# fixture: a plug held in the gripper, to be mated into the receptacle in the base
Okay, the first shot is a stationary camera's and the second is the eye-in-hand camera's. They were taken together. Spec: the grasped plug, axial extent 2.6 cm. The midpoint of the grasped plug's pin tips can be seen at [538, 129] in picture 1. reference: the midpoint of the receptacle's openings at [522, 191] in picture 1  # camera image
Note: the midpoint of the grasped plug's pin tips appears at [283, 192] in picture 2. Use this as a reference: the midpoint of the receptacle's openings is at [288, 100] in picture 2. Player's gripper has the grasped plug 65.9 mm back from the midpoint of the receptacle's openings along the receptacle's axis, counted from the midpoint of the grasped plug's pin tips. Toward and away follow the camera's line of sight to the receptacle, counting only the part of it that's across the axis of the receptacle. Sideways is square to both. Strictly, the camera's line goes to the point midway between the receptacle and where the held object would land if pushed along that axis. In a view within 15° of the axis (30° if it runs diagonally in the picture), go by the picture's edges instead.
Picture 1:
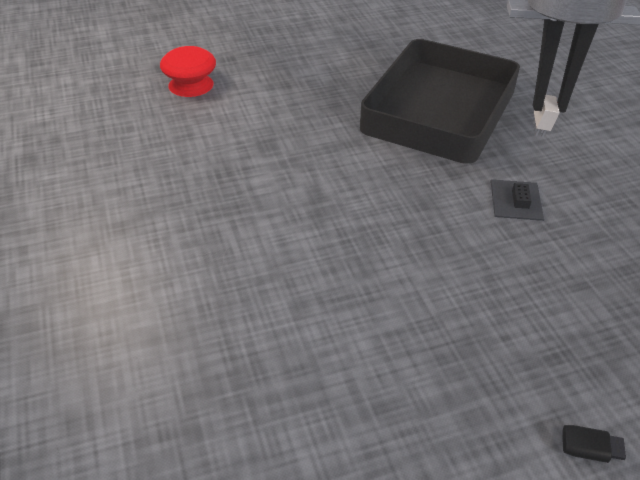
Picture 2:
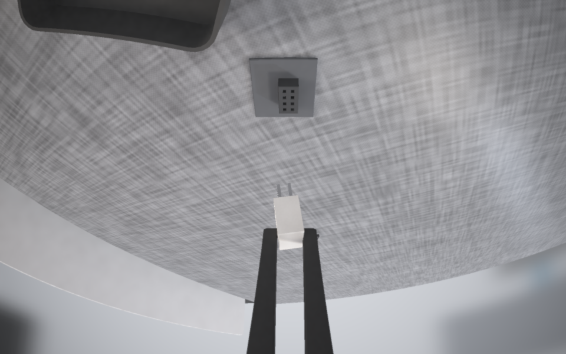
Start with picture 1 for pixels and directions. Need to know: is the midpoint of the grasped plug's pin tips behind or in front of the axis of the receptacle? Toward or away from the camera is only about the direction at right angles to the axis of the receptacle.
in front
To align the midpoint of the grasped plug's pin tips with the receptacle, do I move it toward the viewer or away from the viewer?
away
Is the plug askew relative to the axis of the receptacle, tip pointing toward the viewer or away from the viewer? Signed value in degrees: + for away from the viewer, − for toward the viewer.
0
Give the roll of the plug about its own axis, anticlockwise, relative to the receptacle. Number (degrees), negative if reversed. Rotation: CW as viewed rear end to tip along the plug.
0
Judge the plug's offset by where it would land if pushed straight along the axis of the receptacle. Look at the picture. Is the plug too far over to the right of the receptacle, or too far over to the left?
left
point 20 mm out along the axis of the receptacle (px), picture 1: [527, 173]
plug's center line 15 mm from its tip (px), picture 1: [545, 114]
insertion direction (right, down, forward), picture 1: [-0.01, 0.72, 0.70]
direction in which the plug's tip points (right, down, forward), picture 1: [-0.14, 0.67, 0.73]
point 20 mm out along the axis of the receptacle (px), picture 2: [288, 122]
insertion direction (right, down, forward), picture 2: [0.00, -0.83, 0.56]
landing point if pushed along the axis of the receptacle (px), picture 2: [285, 103]
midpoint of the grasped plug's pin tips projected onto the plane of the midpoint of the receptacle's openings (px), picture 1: [520, 193]
